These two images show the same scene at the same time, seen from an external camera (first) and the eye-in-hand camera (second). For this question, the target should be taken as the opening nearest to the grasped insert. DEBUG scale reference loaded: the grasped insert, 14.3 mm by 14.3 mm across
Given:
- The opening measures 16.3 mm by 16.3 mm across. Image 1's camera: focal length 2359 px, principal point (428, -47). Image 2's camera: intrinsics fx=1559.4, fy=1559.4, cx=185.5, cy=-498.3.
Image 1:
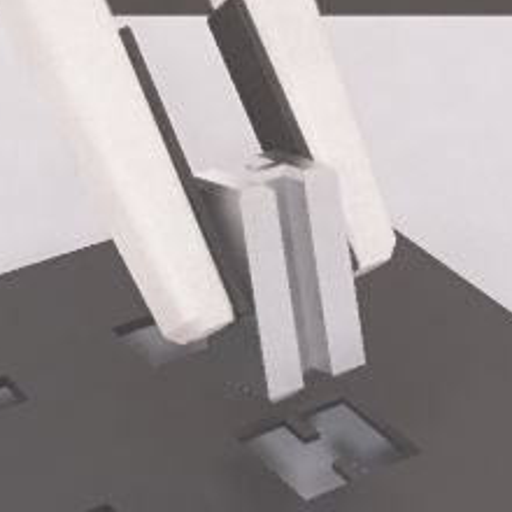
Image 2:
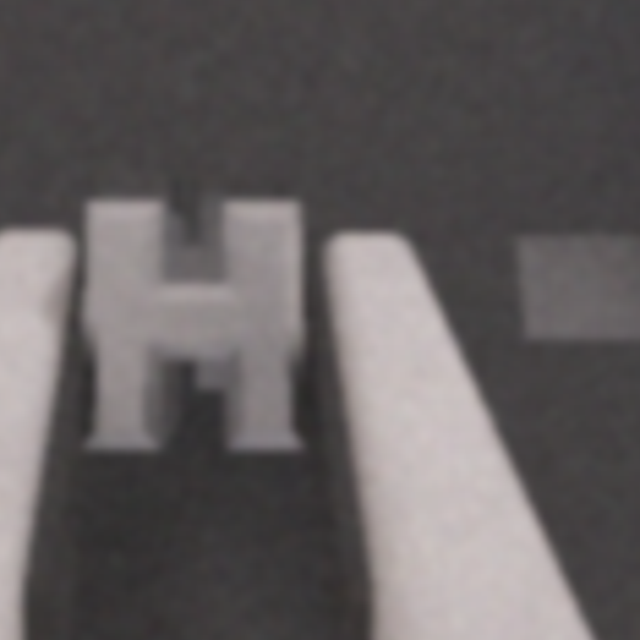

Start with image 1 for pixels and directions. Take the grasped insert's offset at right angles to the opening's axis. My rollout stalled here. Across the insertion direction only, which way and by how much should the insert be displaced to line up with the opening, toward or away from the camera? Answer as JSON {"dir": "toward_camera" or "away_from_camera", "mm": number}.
{"dir": "toward_camera", "mm": 2.8}
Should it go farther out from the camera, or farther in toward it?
Farther in toward the camera, 2.8 mm.
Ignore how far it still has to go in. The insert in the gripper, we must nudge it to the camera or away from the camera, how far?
To the camera, 2.8 mm.
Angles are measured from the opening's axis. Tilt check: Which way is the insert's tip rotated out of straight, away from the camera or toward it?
The tip is rotated 12.4° toward the camera.
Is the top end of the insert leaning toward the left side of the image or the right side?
Left side
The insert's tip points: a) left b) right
b
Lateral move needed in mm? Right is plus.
4.6 mm
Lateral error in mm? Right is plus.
-4.6 mm
